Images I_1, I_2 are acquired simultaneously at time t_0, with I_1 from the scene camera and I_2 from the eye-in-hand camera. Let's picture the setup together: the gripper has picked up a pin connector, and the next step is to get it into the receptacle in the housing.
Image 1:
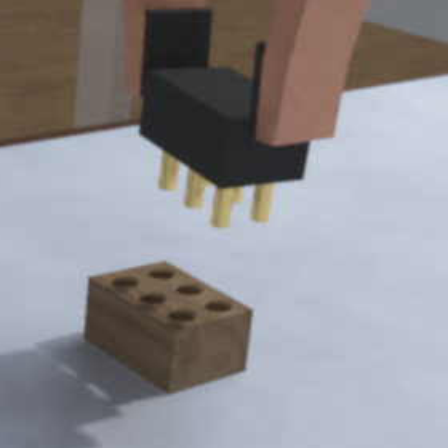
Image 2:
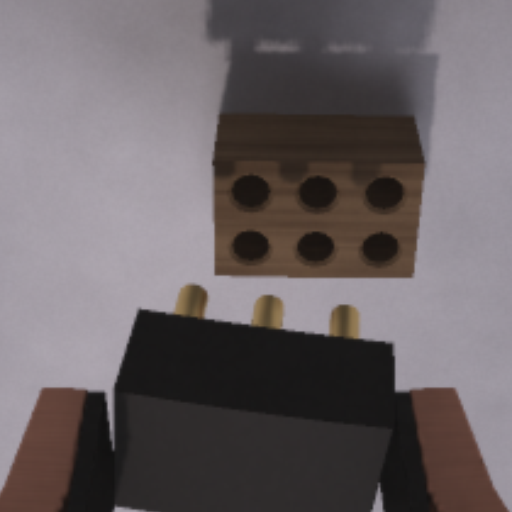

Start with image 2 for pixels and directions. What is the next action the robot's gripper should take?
Swing the pin connector's back end 4° right, pivoting on its leading end. Turn it 5° counterclockwise, as seen from its back end. Move the pin connector 8.7 mm right and 3.4 mm toward the camera. Then guide it straight in.
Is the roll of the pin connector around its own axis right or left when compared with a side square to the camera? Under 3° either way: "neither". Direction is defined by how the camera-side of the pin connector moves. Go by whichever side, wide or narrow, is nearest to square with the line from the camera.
neither
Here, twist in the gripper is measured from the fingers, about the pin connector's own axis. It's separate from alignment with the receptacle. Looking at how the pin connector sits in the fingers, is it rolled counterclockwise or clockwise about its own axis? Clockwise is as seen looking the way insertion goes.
clockwise
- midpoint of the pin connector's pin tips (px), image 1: (212, 202)
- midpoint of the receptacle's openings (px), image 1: (170, 293)
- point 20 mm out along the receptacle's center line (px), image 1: (177, 221)
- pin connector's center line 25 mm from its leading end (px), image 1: (227, 110)
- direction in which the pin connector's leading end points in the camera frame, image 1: [-0.19, 0.93, 0.33]
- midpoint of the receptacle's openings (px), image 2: (316, 222)
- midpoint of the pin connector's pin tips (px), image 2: (265, 334)
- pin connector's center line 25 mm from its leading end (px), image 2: (248, 447)
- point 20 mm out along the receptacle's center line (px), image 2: (319, 290)
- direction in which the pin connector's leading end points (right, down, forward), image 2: [0.11, -0.43, 0.90]
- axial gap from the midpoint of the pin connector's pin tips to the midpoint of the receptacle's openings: 27.5 mm
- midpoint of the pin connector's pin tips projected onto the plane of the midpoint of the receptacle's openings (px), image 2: (269, 237)
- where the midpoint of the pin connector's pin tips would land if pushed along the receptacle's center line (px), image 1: (201, 302)
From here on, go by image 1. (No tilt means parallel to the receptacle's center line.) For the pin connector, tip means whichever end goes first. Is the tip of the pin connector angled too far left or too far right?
Too far left
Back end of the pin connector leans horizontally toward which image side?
Right
